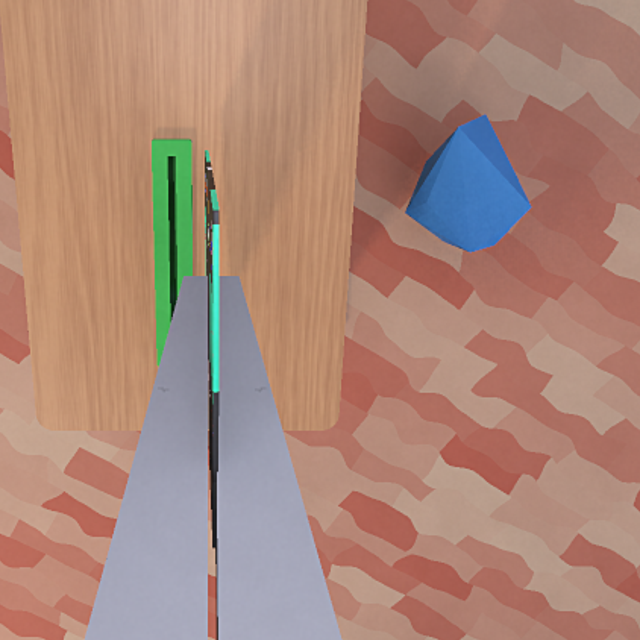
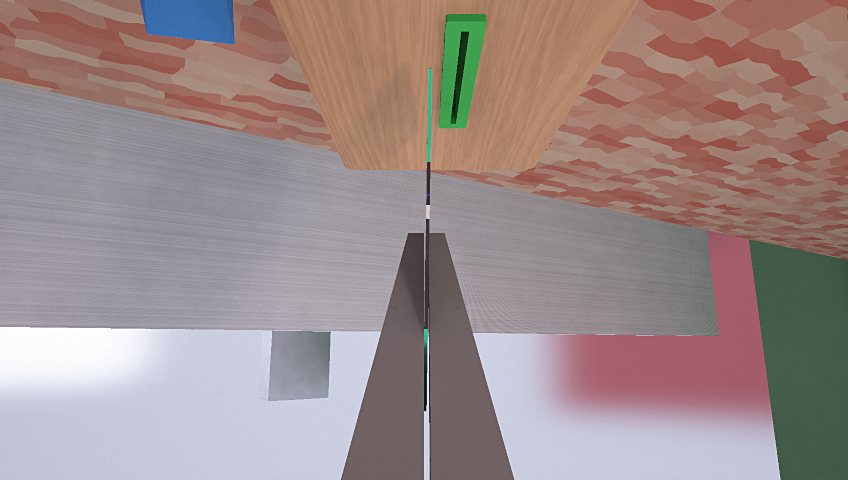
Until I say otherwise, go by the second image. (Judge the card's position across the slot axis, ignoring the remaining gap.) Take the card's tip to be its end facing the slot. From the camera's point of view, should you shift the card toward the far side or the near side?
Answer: The near side
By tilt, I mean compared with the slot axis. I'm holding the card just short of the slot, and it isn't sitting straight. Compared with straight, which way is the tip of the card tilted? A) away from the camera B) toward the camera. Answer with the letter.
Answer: B
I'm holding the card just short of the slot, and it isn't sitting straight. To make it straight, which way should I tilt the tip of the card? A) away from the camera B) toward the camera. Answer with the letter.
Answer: A
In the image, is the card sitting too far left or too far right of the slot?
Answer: Left
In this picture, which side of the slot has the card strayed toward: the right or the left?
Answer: It has strayed toward the left.
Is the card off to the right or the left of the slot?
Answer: It's off to the left.
